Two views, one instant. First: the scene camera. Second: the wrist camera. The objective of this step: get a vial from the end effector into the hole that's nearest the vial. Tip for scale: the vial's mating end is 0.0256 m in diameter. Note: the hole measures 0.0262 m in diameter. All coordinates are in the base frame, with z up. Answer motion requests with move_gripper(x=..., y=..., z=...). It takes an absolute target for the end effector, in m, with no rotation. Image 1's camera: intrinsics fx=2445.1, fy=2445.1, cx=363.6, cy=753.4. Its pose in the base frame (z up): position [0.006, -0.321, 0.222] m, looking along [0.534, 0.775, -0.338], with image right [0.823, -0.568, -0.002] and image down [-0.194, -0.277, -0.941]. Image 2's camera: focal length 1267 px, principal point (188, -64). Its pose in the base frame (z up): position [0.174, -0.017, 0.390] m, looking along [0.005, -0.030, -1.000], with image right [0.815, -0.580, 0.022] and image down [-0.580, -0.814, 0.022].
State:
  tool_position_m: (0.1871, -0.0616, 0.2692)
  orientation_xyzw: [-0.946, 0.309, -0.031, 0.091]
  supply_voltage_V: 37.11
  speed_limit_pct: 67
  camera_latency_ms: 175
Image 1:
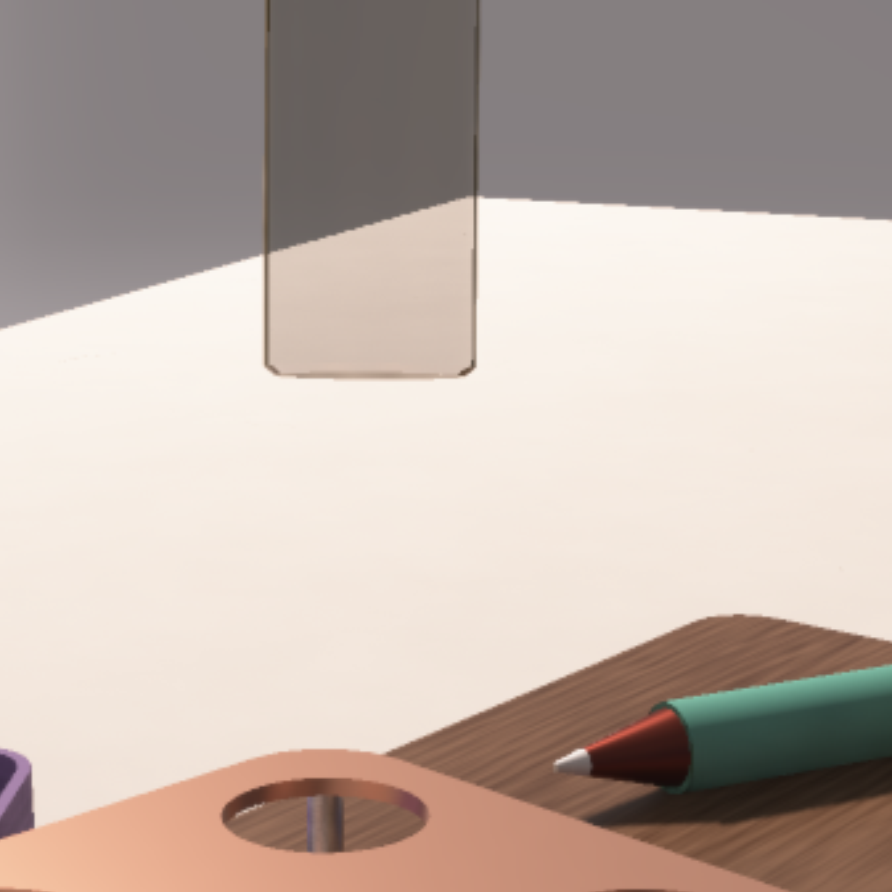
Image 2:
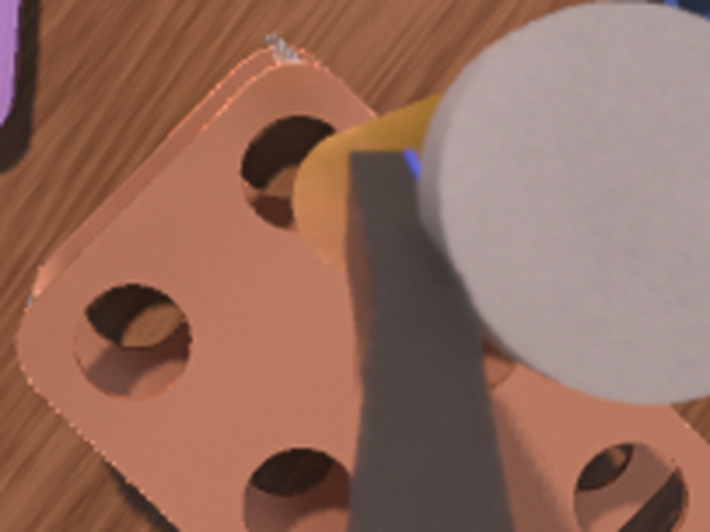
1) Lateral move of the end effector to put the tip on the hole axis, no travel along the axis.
move_gripper(x=0.1788, y=-0.0636, z=0.2692)

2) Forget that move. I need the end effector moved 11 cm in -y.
move_gripper(x=0.1871, y=-0.1716, z=0.2692)

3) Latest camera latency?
175 ms
